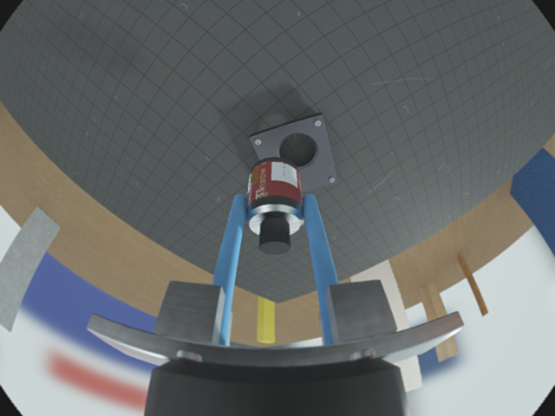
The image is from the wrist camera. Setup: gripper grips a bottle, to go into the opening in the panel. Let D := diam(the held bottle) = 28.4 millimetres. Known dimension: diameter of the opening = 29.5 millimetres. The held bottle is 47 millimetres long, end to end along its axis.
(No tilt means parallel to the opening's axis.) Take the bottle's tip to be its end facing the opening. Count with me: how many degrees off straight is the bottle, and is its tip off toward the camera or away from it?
11.7 degrees, toward the camera.
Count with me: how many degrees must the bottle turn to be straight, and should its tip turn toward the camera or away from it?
11.7 degrees, away from the camera.
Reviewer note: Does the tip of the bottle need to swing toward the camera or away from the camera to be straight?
The tip needs to swing 11.7° away from the camera.
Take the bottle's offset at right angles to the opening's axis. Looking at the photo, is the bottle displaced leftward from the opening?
Yes
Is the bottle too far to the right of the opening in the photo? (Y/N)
N
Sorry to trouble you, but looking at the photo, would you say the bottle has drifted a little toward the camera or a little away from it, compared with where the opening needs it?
toward
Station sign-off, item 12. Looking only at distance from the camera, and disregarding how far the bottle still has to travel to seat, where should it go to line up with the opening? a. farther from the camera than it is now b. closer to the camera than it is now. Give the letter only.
a
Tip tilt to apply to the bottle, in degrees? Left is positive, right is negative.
+1.6°
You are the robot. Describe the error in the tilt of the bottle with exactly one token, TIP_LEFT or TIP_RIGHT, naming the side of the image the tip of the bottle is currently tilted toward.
TIP_RIGHT
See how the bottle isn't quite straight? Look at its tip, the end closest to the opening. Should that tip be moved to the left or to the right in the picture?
Left
